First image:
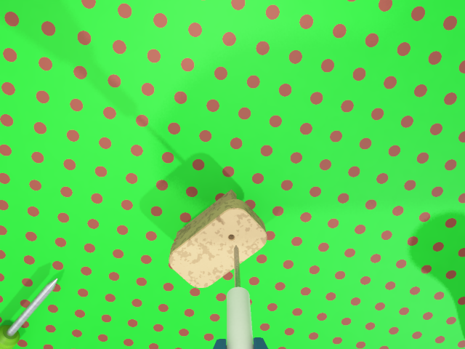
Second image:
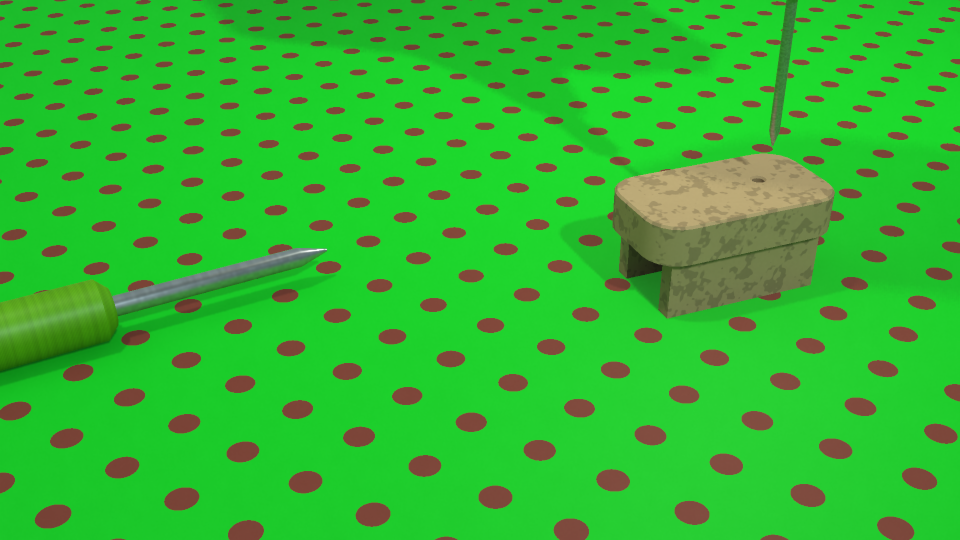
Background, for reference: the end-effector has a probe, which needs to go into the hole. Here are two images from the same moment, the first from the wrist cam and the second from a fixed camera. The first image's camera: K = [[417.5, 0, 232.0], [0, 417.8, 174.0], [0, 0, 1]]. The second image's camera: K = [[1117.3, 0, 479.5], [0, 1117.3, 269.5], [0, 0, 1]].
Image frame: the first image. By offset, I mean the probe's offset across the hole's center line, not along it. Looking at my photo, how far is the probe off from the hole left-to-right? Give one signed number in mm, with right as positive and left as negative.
+1.6 mm

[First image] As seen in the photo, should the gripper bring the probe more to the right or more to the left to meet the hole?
It should bring it more to the left.

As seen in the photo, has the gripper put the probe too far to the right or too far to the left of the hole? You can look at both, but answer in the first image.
It has put it too far to the right.

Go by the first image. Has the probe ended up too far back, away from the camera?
No
